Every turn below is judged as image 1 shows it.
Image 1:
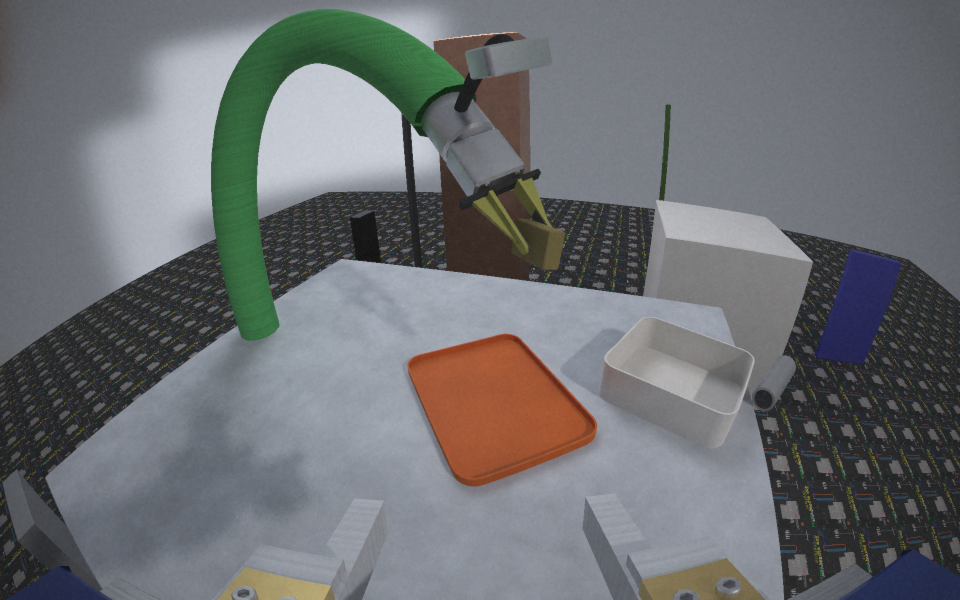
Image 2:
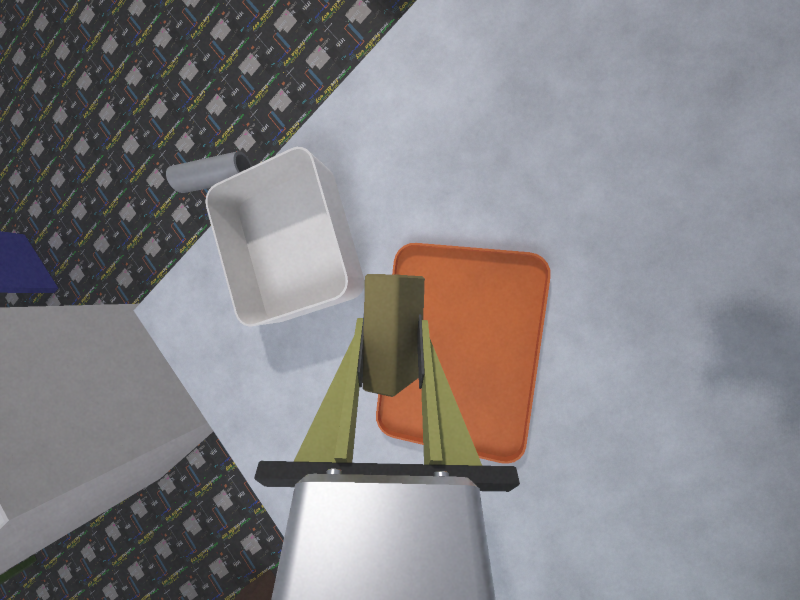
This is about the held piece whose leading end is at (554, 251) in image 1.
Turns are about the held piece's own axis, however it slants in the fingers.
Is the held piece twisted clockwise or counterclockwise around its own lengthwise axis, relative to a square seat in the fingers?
clockwise

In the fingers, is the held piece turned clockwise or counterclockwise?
clockwise
